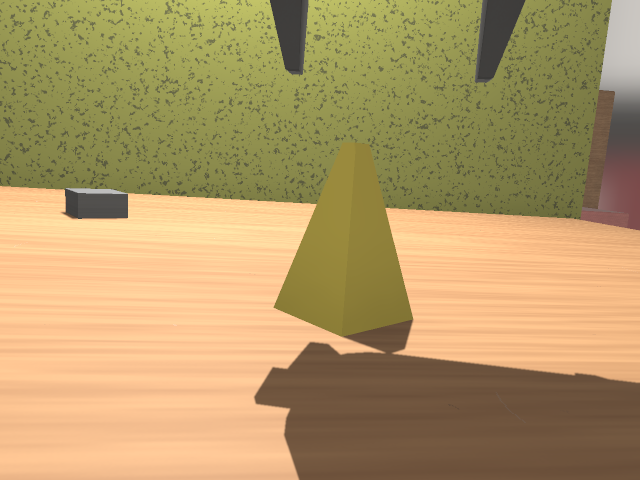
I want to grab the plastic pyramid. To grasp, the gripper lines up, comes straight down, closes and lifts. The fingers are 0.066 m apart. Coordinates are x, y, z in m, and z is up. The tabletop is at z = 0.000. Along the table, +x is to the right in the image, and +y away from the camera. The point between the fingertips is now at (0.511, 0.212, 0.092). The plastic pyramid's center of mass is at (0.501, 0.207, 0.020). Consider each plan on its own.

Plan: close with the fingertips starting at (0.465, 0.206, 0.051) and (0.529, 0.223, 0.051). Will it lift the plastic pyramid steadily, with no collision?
No

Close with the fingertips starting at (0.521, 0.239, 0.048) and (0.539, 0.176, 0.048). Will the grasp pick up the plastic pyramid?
No.

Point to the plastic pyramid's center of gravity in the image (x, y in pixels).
(346, 264)

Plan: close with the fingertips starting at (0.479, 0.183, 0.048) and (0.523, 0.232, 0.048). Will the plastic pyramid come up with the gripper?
Yes.

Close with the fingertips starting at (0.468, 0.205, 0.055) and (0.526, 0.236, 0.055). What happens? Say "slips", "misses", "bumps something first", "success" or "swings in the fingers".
misses

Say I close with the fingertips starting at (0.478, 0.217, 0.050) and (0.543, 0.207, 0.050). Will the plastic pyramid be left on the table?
Yes

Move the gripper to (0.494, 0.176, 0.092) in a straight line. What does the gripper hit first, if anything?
Nothing

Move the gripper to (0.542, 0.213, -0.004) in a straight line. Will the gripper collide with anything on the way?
Yes

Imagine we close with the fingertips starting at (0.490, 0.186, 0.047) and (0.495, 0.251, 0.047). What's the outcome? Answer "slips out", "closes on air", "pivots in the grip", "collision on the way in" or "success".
slips out

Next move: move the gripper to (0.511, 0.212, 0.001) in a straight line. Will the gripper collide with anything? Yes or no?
Yes

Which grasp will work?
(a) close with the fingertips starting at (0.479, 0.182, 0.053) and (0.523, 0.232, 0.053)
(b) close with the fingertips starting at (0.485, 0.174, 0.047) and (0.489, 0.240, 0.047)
(a)
